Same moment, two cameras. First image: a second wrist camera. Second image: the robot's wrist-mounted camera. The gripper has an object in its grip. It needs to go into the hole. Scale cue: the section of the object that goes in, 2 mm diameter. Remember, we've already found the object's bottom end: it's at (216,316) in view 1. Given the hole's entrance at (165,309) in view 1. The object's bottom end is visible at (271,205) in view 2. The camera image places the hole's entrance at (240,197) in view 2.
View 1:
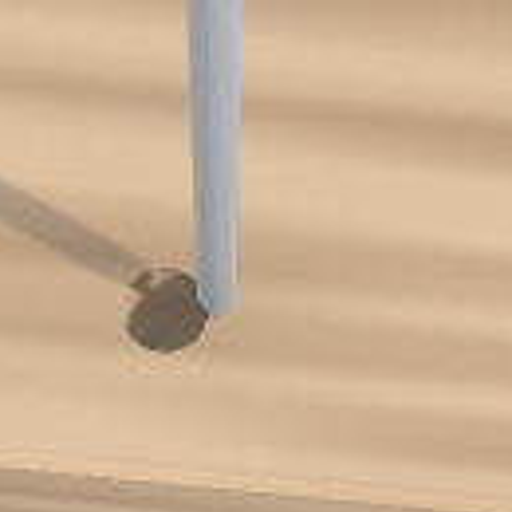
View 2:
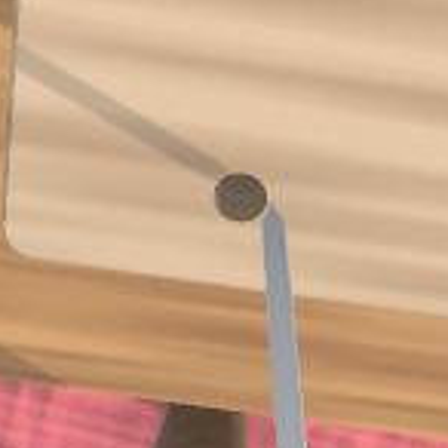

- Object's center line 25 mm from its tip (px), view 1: (214,46)
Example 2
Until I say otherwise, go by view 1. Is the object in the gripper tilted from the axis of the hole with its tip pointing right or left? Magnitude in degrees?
Left, 3.7°
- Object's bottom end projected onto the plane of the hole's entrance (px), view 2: (271,204)
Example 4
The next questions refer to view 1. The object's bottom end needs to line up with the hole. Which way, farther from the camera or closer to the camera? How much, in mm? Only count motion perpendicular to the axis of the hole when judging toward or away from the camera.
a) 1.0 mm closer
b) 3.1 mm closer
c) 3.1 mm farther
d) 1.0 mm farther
d
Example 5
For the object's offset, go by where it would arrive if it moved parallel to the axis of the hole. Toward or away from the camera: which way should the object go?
Away from the camera
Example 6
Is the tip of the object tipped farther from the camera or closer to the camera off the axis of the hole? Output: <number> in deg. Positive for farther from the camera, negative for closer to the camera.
8.8
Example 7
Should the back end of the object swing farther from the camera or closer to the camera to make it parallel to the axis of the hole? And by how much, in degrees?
Farther, 8.8°
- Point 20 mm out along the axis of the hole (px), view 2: (222,318)
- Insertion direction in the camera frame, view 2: [0.00, -0.43, 0.90]
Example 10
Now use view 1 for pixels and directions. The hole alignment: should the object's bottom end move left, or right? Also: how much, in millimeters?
Left, 2.5 mm
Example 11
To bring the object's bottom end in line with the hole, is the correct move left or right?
Left
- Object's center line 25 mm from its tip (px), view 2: (288,406)
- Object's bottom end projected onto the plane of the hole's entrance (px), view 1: (216,318)
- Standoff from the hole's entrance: 0.2 mm
